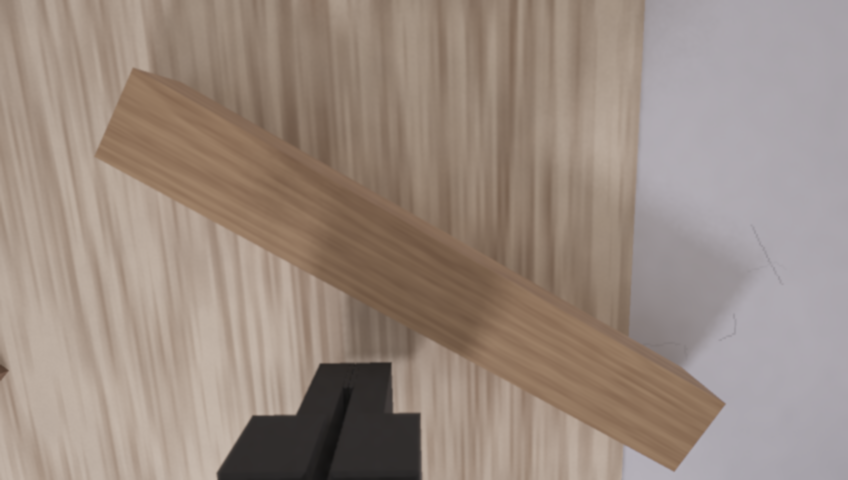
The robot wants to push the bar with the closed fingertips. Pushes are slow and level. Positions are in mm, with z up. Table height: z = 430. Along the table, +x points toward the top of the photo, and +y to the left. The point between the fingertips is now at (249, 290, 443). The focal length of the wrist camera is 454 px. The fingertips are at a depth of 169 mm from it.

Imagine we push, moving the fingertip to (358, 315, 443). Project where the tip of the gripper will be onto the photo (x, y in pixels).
(271, 82)

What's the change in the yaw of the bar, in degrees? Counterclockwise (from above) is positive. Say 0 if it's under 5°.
-25
